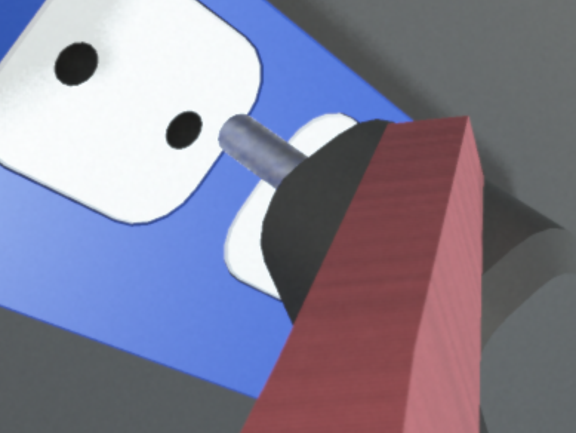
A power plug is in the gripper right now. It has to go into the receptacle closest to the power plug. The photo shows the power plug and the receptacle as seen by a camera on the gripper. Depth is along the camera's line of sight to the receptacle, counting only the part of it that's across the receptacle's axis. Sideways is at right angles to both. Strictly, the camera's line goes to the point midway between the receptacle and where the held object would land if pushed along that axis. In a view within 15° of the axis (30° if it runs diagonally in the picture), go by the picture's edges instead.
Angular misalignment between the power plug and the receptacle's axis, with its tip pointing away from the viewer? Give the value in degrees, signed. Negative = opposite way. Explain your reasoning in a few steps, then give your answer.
If it were straight, the power plug would be seen about 48° from end-on
It's seen about 46° from end-on
Its rear end leans 48 - 46 = 2° toward the viewer, so its tip points away from the viewer
=> 2
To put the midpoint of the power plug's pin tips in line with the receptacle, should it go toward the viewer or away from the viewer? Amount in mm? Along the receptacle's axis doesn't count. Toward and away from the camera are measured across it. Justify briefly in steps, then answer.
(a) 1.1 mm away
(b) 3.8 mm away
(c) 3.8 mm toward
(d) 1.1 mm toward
Tip at [261, 195], receptacle at [133, 99]
Gap along the axis ≈ 26.5 mm
Pushed straight in, it lands at [126, 95]
Its miss has a component of 7.4 px toward the viewer
Scale that way ≈ 6.63 px/mm
Offset = 7.4 / 6.63 = 1.1 mm
=> a
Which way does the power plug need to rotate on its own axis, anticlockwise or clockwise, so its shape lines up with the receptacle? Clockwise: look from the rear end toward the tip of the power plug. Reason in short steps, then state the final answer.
Across its tip, its midline runs from [245, 206] to [276, 183]
Matched to the receptacle, that would run from [249, 211] to [272, 178]
So it's rolled about 25° clockwise
=> anticlockwise
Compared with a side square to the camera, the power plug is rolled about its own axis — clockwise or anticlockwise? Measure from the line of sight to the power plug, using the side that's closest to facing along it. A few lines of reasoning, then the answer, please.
Across its tip, its midline runs from [245, 206] to [276, 183]
Square to the camera, that would run from [248, 210] to [273, 179]
So it's rolled about 21° clockwise
=> clockwise
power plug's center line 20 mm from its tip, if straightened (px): [384, 287]
